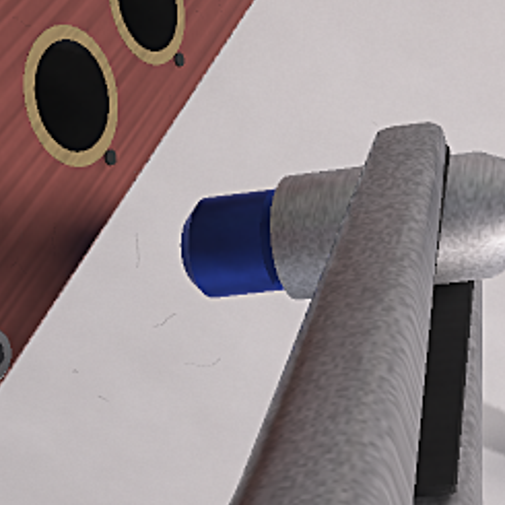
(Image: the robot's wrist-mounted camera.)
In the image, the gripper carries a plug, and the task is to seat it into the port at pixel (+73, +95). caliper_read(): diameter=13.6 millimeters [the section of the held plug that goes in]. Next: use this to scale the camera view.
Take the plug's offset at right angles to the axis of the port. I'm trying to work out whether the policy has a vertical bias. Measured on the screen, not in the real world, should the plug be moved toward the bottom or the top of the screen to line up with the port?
Top
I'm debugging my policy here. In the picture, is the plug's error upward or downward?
Downward
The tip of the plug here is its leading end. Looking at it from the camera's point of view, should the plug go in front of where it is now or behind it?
front
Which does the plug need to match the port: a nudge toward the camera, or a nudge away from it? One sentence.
It needs a nudge toward the camera.
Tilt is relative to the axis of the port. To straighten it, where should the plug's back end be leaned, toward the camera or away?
It should be leaned toward the camera.
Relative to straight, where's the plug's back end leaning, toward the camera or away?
It's leaning away from the camera.
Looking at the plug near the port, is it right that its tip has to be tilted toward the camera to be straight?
No
